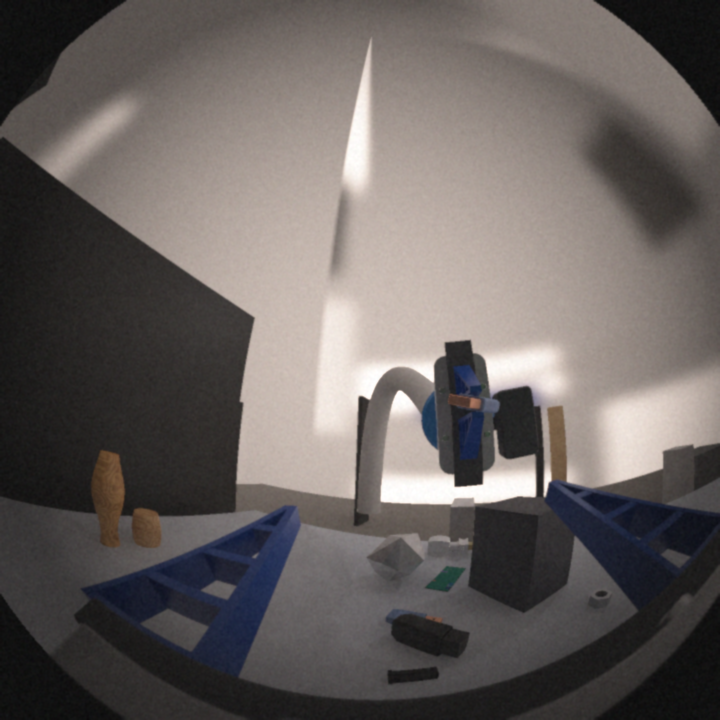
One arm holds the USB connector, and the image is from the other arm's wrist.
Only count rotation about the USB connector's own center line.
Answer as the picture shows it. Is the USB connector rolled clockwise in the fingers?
Yes

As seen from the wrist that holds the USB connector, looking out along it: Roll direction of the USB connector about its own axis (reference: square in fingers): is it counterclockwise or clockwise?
Counterclockwise

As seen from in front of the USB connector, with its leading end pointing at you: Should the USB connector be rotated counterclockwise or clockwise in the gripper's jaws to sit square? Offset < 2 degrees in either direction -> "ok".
Counterclockwise
